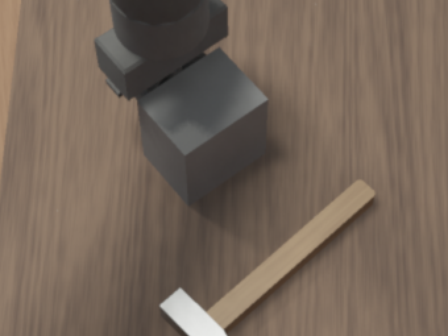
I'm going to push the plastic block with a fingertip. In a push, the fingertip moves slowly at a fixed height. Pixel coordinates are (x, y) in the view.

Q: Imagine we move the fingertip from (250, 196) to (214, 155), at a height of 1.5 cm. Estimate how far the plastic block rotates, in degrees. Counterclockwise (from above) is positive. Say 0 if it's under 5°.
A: 0
